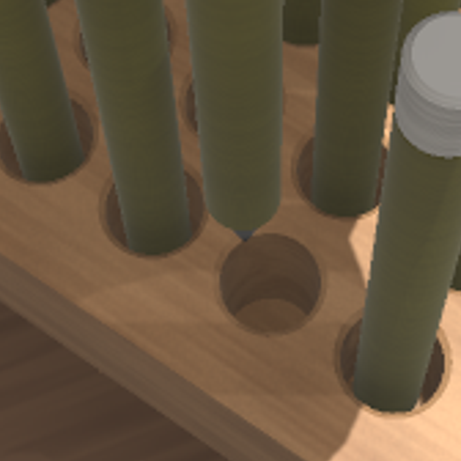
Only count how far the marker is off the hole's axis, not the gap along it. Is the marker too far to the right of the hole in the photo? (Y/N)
N

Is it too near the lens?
No
